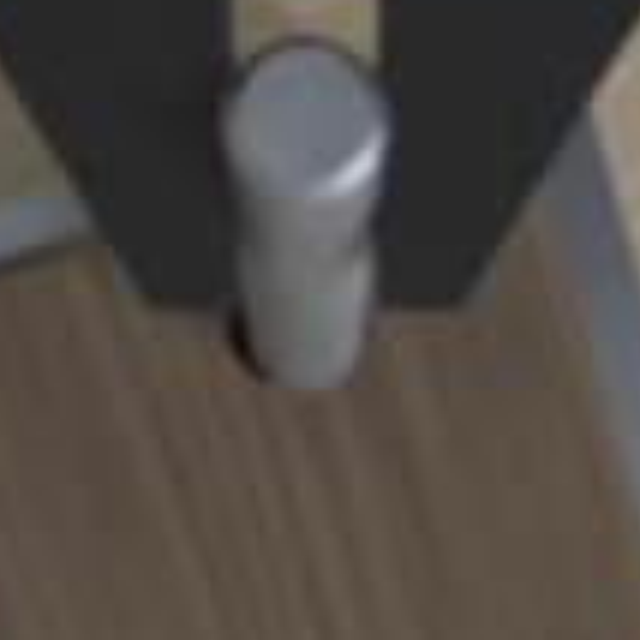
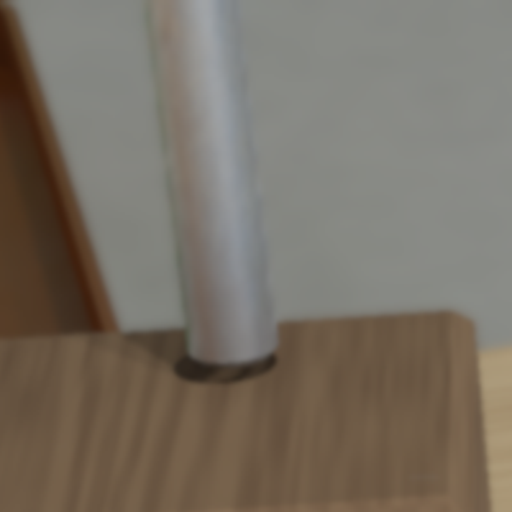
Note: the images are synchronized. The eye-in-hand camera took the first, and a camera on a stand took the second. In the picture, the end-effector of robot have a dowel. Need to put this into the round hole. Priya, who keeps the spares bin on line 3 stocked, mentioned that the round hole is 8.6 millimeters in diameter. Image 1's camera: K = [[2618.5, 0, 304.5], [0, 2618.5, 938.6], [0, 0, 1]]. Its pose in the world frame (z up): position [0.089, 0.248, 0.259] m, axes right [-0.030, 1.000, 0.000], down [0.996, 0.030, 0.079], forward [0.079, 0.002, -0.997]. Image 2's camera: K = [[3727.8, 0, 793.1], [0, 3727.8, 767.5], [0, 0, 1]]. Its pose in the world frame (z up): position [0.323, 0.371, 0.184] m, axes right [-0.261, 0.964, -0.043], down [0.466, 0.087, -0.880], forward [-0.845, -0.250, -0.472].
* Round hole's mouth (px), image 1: (284, 324)
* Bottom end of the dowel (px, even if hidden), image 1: (305, 339)
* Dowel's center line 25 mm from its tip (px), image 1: (305, 277)
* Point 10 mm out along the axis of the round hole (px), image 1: (283, 301)
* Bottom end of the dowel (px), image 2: (234, 353)
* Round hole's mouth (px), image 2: (225, 364)
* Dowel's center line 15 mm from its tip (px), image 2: (212, 178)
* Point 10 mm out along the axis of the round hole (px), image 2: (211, 249)
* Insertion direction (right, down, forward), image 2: [0.04, 0.88, 0.47]
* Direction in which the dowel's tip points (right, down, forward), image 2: [0.04, 0.88, 0.47]
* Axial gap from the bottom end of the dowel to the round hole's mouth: 1.5 mm
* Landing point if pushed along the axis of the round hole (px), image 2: (236, 371)
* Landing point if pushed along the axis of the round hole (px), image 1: (305, 342)
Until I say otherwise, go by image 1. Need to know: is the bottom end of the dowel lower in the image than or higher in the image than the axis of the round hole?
Lower
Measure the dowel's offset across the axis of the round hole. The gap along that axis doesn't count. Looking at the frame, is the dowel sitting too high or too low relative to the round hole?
Too low
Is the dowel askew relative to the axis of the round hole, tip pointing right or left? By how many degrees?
0°
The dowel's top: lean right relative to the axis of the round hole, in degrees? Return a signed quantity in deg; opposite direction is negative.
0
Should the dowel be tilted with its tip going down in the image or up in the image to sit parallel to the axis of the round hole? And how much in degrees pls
0°
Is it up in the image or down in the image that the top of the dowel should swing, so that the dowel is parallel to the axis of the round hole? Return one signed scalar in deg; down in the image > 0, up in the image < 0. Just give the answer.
0
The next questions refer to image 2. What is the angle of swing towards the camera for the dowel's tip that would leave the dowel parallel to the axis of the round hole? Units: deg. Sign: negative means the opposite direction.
0
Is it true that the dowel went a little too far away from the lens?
No
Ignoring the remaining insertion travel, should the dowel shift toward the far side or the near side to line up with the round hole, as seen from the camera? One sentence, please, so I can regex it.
It should shift toward the far side.
